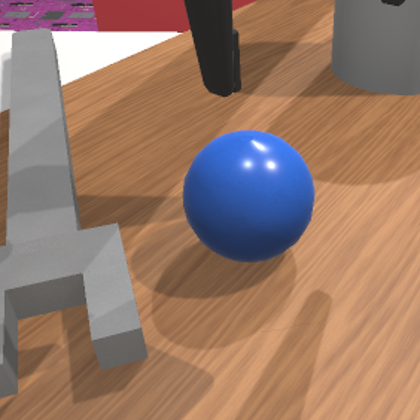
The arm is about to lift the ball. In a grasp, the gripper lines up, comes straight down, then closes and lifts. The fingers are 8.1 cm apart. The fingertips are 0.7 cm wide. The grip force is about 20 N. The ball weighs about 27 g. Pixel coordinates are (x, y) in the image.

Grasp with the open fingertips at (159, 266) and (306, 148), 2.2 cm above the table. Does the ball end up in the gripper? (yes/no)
yes
